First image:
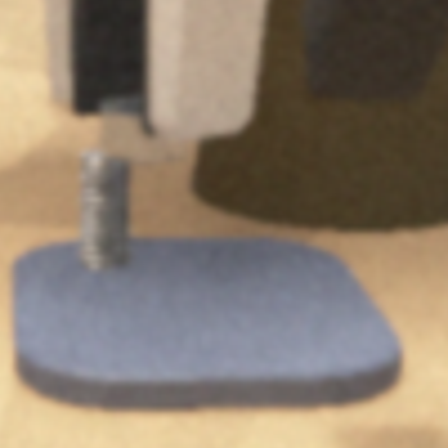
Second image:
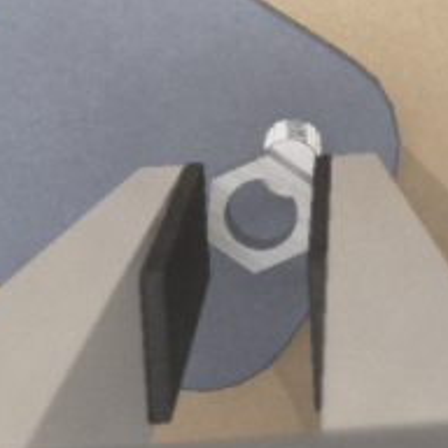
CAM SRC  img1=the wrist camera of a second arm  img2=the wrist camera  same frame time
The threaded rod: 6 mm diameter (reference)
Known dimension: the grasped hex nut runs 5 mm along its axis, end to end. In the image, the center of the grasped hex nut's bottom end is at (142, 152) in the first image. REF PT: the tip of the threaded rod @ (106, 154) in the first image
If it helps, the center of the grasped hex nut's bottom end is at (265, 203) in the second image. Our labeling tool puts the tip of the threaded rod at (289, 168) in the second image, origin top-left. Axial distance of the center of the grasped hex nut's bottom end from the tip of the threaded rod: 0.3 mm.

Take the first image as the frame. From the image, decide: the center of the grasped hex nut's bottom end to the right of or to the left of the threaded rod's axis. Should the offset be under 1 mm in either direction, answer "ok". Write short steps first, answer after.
Leading end at (142, 152), threaded rod at (106, 154)
Gap along the axis ≈ 0.3 mm
Pushed straight on, it lands at (142, 154)
Its miss has a component of 36.2 px to the right
Scale that way ≈ 8.88 px/mm
Offset = 36.2 / 8.88 = 4.1 mm
So: right

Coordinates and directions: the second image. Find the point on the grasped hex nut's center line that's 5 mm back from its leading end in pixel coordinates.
(261, 214)

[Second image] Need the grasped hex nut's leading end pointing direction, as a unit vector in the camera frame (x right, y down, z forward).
[-0.07, -0.06, 1.00]

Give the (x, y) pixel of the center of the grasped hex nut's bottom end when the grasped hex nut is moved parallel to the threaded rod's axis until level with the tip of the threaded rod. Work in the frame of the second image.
(265, 203)

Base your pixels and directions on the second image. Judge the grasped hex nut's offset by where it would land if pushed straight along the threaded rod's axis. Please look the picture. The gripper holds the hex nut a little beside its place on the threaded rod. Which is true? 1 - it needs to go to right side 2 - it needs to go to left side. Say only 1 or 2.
1

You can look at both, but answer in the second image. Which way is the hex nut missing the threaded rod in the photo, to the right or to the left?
It's missing it to the left.

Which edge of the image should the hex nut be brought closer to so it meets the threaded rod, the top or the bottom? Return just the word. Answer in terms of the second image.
top

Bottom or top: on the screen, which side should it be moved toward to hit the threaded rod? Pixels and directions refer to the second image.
top
